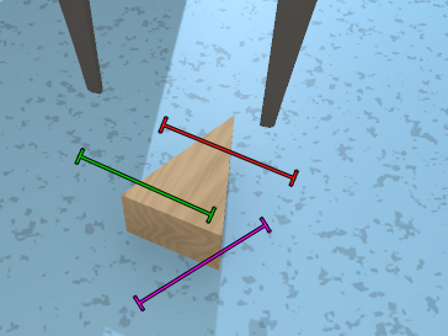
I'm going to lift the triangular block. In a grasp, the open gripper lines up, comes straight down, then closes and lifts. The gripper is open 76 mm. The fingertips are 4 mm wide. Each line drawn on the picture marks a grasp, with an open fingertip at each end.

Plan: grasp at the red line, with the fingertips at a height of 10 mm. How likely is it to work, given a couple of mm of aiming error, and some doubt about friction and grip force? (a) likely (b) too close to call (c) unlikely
a
